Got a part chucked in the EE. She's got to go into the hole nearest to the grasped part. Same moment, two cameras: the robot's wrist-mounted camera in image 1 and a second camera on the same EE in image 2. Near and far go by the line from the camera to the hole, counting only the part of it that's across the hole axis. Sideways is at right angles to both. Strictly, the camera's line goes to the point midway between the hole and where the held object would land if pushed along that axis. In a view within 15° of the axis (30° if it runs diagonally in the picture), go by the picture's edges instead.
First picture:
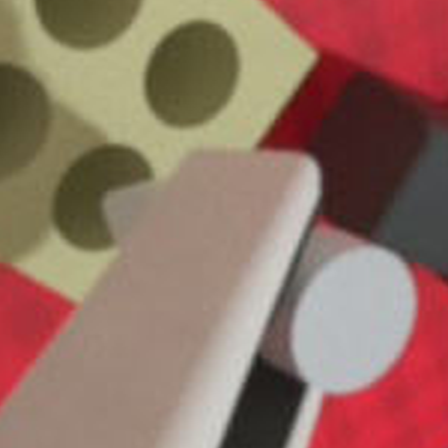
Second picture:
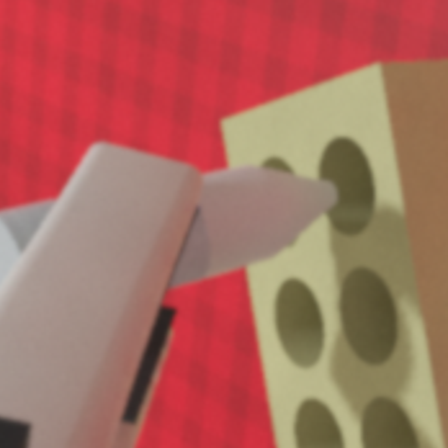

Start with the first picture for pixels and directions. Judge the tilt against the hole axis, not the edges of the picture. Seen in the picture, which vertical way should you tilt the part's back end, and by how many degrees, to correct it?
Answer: Down, 3°

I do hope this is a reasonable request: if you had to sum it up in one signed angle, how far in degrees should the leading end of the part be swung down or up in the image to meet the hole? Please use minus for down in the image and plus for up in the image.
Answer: +3°

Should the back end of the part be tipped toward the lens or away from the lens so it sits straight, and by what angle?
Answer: Away from the lens, 6°

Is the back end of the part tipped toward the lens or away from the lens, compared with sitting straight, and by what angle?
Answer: Toward the lens, 6°

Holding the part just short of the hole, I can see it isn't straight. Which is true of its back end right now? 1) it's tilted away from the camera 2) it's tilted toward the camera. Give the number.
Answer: 2

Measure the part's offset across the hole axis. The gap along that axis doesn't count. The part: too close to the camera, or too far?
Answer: Too close

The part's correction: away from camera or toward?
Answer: Away from the camera.
